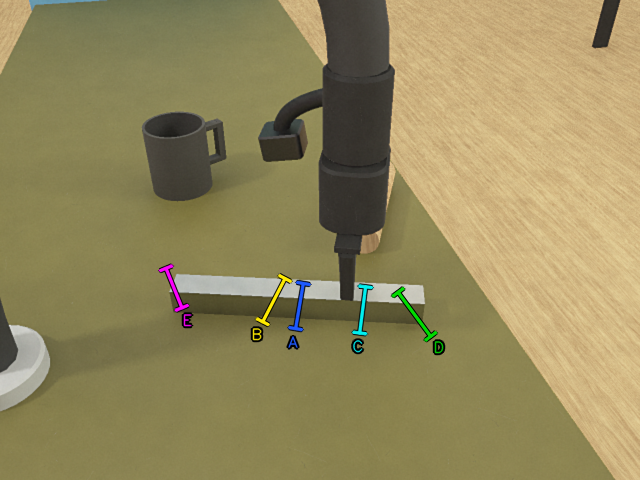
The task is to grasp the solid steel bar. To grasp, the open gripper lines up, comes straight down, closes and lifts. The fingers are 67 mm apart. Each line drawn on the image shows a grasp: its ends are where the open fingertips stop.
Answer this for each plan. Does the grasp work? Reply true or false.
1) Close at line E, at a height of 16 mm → false
